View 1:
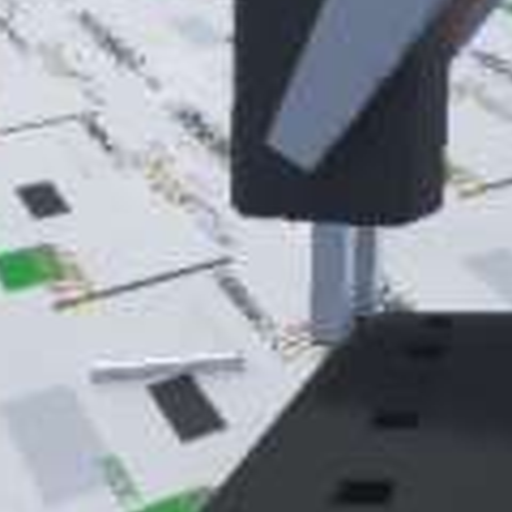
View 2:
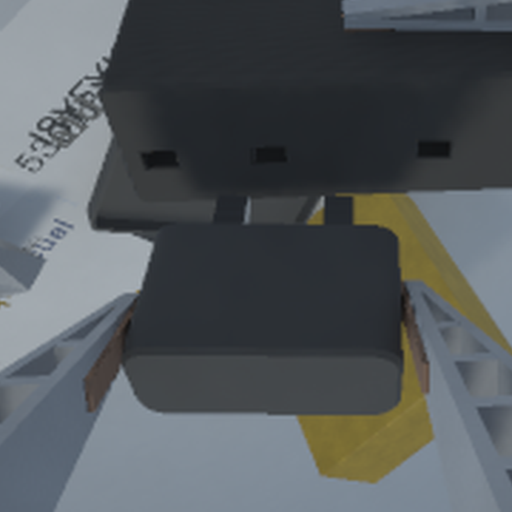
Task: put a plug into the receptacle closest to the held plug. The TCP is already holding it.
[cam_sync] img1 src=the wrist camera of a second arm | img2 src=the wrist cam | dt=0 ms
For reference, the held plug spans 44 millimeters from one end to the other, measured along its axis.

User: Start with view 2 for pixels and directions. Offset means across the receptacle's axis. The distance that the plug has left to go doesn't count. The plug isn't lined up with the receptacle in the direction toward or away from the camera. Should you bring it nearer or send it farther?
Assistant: Nearer
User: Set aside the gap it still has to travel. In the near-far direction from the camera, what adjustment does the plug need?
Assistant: Move it nearer the camera.
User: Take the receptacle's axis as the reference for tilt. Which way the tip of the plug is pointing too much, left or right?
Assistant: It points too much to the right.
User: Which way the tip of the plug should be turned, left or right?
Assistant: It should be turned to the left.
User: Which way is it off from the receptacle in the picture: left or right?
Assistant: Right
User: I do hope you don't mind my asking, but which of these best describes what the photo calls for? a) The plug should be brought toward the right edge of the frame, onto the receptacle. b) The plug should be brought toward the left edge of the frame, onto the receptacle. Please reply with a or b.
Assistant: b
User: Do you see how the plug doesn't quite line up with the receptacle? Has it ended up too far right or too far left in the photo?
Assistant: It's ended up too far right.
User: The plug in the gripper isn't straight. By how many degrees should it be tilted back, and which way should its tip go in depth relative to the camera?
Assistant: 3°, tip toward the camera
